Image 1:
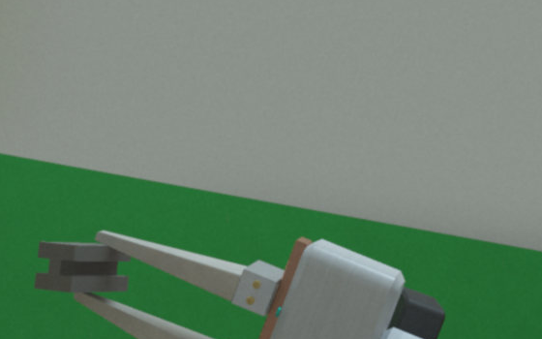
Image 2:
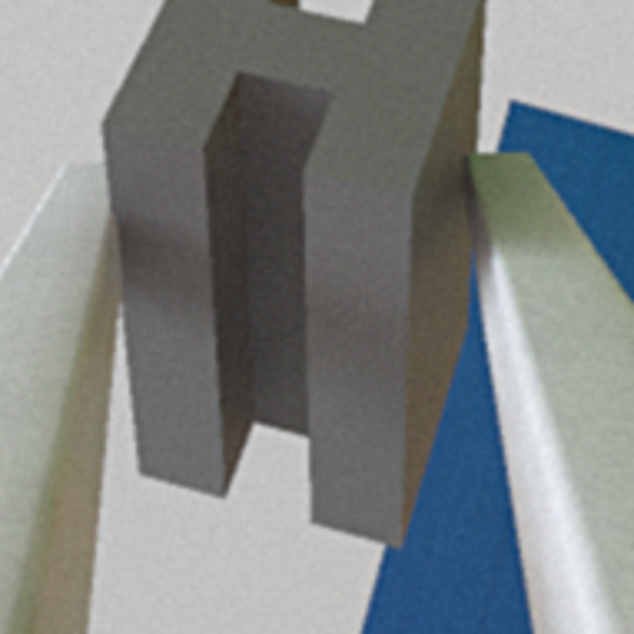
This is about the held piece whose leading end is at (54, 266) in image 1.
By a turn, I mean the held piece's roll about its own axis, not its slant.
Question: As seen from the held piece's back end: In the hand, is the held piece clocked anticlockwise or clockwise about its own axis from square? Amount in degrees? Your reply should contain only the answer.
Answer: clockwise, 18.8°
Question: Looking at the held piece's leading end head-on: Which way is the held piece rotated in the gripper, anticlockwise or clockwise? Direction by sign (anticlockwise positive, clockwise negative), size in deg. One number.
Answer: 18.8
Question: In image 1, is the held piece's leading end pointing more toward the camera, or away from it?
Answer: toward
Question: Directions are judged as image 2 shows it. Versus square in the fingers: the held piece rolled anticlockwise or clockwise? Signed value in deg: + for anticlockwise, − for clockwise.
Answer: -18.8
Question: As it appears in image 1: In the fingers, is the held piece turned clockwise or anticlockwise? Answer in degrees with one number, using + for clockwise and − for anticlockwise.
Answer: -18.8
